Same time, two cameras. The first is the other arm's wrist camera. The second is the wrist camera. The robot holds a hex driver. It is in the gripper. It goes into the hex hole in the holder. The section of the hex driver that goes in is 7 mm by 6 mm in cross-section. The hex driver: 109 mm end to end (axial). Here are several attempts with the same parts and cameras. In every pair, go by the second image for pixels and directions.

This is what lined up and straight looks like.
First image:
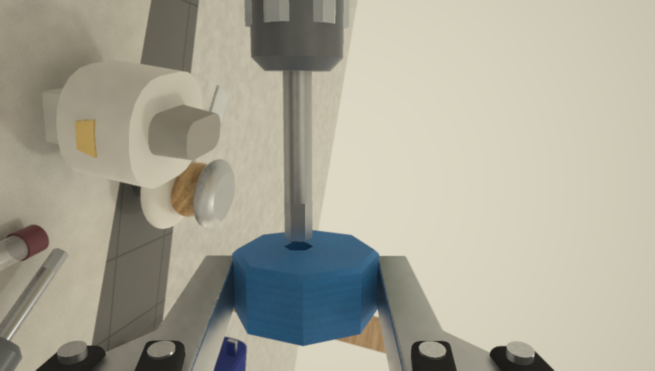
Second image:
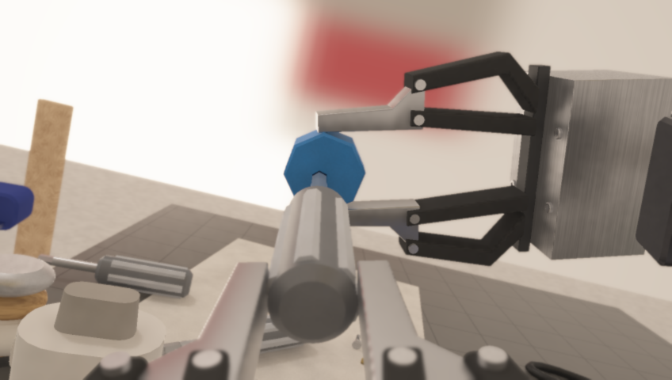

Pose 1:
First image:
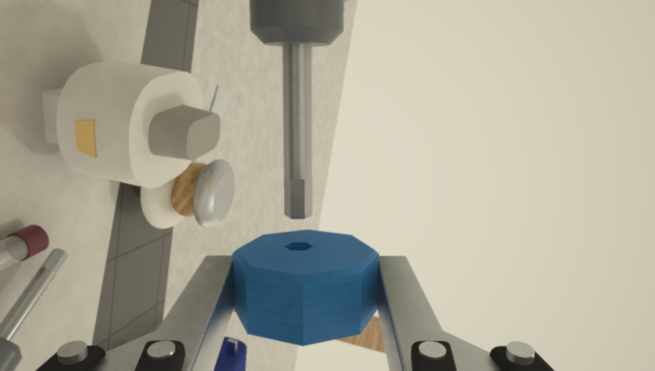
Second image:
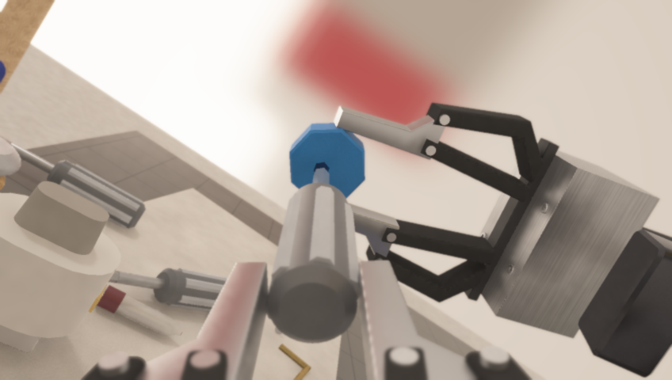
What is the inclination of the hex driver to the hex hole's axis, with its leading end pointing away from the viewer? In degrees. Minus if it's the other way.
0
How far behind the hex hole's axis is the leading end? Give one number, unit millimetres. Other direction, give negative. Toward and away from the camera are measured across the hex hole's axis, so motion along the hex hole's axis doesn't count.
0
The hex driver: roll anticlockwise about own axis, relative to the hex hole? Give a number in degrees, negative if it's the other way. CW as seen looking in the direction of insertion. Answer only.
0
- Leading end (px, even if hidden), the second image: (321, 174)
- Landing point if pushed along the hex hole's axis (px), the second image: (321, 169)
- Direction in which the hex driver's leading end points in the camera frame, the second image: [-0.01, -0.32, 0.95]
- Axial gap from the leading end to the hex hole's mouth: 8 mm
